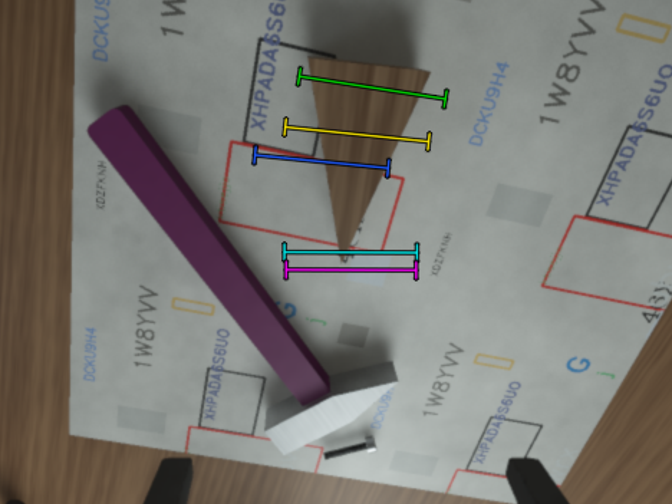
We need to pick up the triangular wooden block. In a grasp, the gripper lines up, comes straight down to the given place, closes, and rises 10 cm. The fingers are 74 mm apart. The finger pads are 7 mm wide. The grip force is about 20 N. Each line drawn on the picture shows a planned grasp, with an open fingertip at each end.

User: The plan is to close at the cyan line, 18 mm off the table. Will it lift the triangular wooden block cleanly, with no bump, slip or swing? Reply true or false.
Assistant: true
